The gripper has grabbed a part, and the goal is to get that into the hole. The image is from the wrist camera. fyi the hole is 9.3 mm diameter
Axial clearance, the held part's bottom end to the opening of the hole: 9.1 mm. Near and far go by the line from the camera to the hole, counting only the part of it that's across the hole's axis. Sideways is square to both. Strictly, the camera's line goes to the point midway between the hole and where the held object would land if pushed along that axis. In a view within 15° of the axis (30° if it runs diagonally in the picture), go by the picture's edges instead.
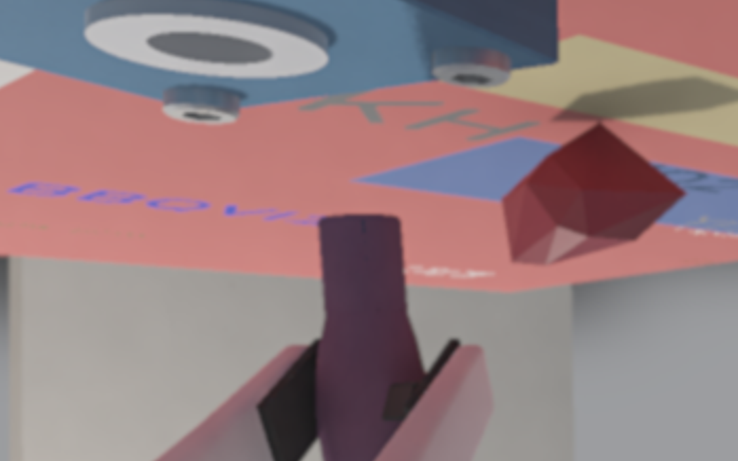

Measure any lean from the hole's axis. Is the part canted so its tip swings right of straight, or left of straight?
Left
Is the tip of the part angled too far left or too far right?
Too far left
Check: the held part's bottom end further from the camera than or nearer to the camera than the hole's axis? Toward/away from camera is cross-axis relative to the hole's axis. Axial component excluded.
Further
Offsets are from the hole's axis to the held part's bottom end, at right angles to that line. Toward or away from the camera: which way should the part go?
Toward the camera
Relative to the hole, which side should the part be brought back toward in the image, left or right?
Left
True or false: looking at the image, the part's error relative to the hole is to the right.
True
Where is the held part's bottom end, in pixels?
(359, 218)
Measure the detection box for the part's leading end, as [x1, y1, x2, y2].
[319, 213, 398, 223]
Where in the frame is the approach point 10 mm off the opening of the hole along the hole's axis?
(212, 167)
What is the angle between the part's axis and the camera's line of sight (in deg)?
83°
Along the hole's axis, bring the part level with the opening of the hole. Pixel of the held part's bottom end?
(358, 135)
